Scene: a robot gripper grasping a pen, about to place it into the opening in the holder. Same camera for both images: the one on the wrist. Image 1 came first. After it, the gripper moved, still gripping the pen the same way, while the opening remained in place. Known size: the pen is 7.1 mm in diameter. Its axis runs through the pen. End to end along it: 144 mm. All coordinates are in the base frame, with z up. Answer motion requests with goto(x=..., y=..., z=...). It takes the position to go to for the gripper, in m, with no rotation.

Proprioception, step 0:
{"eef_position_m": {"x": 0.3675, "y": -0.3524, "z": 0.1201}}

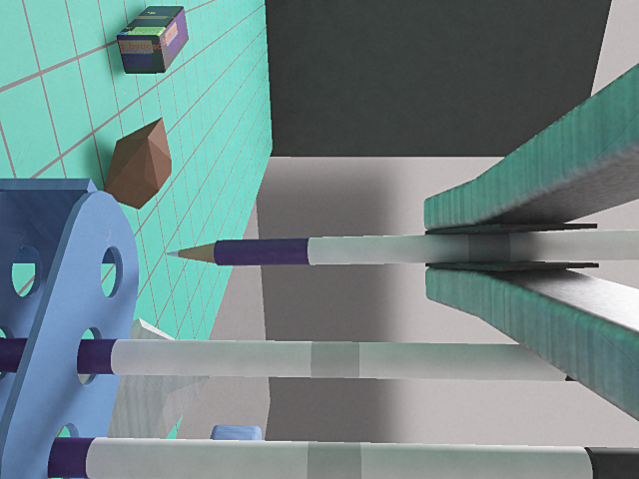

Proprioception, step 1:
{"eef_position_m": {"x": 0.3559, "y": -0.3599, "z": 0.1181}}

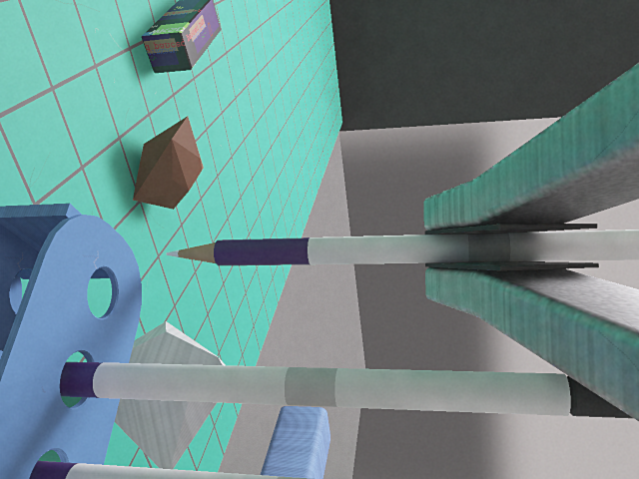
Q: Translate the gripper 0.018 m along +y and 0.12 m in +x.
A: goto(x=0.4759, y=-0.3419, z=0.1181)

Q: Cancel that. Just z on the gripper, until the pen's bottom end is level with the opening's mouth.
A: goto(x=0.3559, y=-0.3599, z=0.1169)

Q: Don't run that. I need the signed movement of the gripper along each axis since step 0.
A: {"x": -0.0116, "y": -0.0075, "z": -0.0020}
